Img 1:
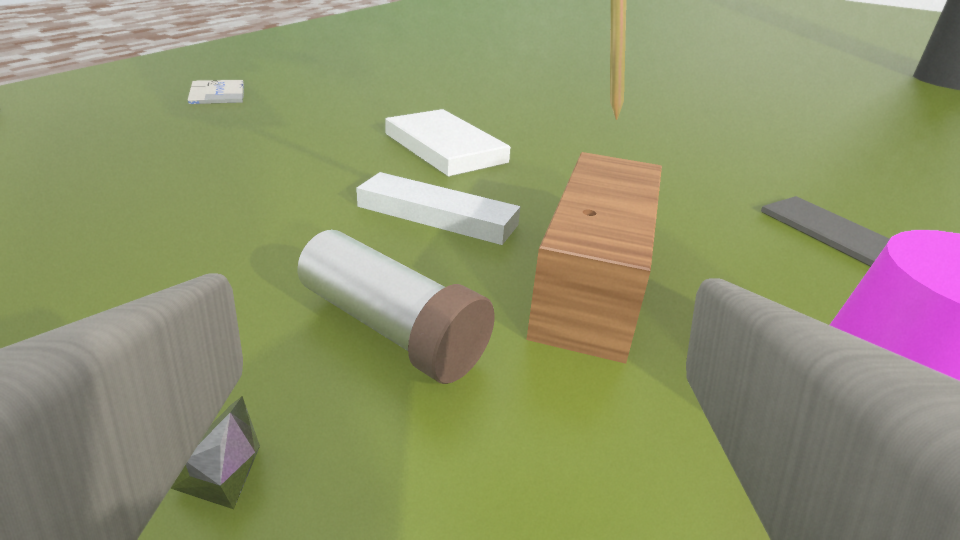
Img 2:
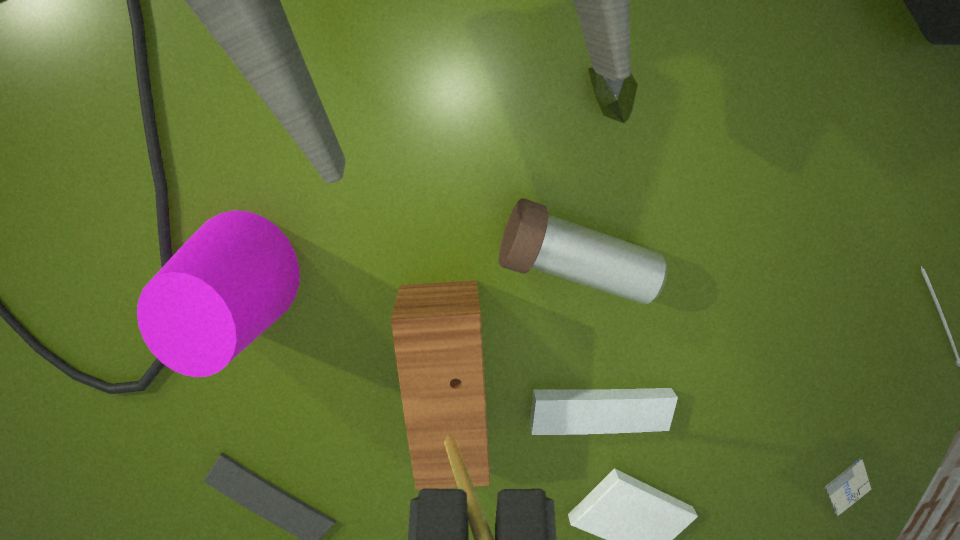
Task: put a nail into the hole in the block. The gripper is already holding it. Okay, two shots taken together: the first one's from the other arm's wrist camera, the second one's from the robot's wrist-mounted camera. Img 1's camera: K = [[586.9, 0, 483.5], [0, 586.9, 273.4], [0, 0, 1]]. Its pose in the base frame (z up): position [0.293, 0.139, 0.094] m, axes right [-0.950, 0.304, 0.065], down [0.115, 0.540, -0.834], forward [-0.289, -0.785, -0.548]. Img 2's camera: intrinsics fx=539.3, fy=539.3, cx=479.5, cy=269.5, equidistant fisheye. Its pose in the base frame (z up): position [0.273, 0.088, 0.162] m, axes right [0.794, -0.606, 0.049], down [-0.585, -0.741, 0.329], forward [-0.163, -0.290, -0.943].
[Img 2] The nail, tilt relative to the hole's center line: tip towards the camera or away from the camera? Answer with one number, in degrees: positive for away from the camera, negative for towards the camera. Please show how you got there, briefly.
Tip at (448, 435)
30 mm back along its center line: (466, 488)
If it were straight, that would be at (448, 519)
The difference has a component of 26.8 px towards the camera
At about 3.42 px/mm, that's 26.8 / 3.42 = 7.8 mm
Its tail end leans asin(7.8 / 30) = 15° that way, so its tip points away from the camera
=> 15
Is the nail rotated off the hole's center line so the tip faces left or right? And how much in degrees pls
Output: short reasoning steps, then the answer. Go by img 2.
Tip at (448, 435)
30 mm back along its center line: (466, 488)
If it were straight, that would be at (448, 519)
The difference has a component of 18.2 px right
At about 4.91 px/mm, that's 18.2 / 4.91 = 3.7 mm
Its tail end leans asin(3.7 / 30) = 7° that way, so its tip points left
=> 7 deg left
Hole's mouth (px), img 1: (589, 212)
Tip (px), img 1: (616, 119)
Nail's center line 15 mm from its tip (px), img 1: (617, 56)
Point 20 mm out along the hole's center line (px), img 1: (603, 136)
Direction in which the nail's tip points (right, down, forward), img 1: [0.14, 0.70, 0.70]
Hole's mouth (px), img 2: (455, 383)
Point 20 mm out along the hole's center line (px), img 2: (456, 423)
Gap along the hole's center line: 24.3 mm
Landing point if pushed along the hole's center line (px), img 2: (448, 385)
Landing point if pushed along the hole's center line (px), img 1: (598, 213)
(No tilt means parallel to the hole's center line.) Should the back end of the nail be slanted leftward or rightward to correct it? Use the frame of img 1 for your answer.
It should be slanted rightward.
